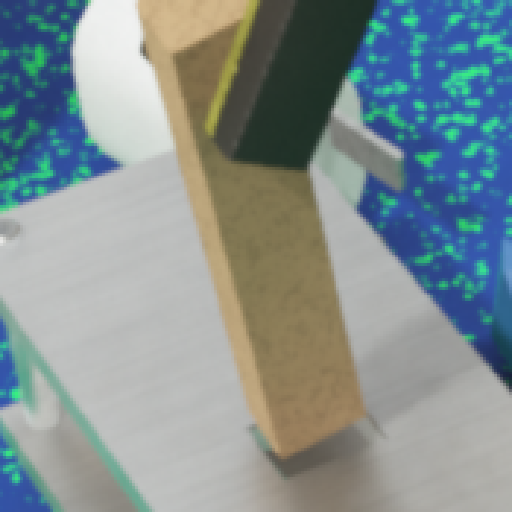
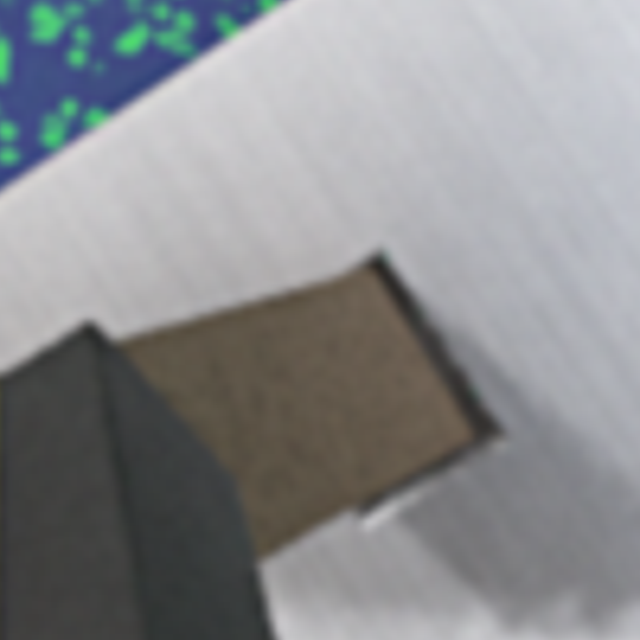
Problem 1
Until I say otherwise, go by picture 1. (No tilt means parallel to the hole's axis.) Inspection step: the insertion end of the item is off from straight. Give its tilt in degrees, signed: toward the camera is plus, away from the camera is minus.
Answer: -10°

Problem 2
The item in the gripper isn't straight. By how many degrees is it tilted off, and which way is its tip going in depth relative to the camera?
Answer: 10°, tip away from the camera

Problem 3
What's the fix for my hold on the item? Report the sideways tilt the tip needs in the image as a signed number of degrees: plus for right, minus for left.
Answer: -4°

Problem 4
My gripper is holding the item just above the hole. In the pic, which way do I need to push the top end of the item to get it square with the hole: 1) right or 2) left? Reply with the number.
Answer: 1

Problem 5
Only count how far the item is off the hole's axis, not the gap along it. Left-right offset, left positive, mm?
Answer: 0.8 mm
